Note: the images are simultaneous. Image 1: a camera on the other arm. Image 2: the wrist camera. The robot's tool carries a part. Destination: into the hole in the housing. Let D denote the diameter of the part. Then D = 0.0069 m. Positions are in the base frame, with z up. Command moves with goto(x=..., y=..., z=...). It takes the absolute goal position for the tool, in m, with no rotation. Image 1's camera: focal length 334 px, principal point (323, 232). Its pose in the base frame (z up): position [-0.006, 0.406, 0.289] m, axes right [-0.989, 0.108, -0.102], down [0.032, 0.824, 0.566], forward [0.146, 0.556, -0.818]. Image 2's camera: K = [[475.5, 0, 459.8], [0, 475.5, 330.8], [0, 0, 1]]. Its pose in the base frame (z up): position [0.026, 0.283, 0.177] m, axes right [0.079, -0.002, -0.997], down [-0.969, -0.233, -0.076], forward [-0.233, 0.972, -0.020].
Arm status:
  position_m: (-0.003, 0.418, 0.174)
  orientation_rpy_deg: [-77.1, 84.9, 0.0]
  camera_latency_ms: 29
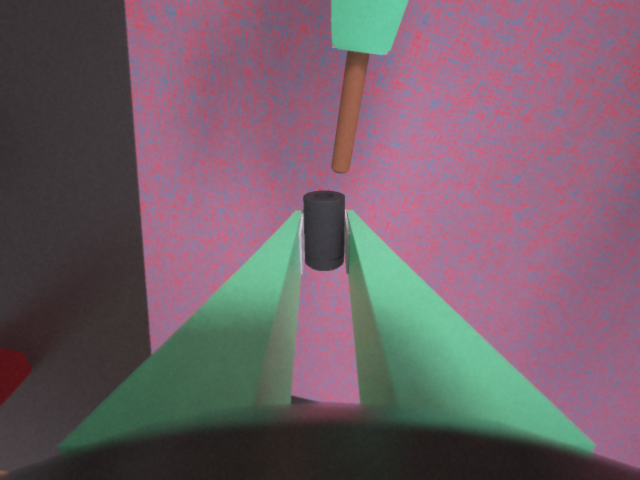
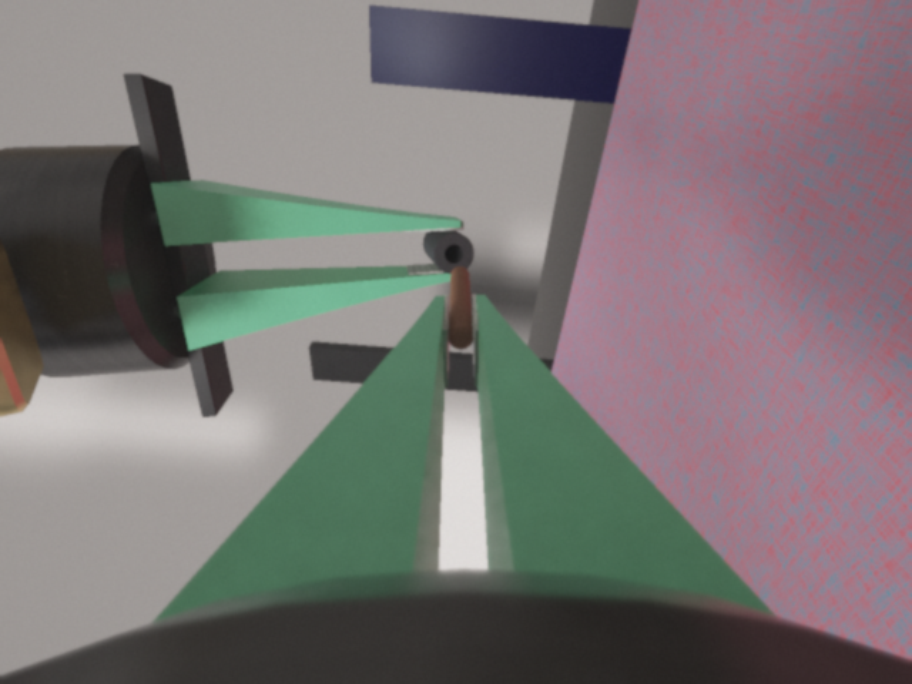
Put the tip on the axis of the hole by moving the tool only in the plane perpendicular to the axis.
goto(x=0.003, y=0.417, z=0.175)
